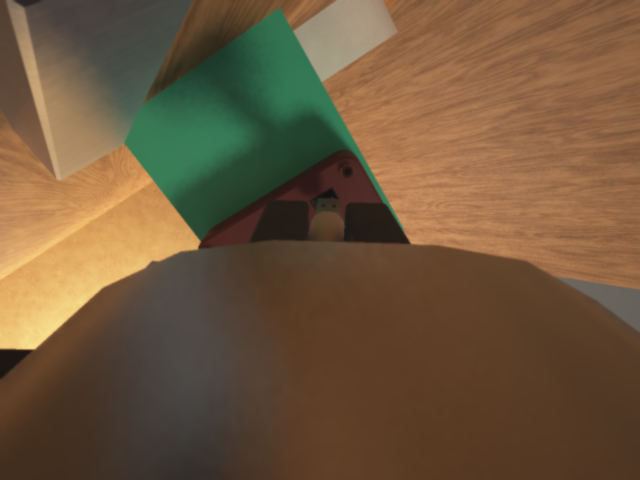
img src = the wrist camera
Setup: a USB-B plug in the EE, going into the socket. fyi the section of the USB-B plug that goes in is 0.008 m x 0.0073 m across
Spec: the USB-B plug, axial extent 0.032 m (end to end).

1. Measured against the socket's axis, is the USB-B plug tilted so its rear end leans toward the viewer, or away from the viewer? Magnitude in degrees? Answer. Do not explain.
Away, 11°

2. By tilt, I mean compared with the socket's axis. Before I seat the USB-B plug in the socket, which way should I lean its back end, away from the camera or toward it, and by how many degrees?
Toward the camera, by 11 degrees.

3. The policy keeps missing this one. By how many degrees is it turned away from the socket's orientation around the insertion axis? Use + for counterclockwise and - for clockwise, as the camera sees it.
-33°

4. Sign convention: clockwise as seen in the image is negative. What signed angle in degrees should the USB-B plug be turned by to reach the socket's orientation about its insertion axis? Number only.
33

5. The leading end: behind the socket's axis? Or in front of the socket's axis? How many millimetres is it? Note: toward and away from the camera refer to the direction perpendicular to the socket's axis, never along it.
In front, 0.5 mm

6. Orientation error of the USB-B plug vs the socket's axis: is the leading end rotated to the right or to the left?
Right

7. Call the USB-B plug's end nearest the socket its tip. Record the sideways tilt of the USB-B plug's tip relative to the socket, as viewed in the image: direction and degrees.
Right, 5°

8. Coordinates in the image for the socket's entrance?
[326, 204]

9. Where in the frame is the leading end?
[329, 207]

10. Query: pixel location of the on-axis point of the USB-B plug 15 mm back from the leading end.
[327, 229]

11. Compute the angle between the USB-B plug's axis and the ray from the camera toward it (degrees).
28°

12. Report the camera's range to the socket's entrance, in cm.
14.4 cm

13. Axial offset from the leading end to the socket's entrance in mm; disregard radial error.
6.5 mm

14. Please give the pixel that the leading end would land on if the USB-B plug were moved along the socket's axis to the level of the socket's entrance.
[328, 202]
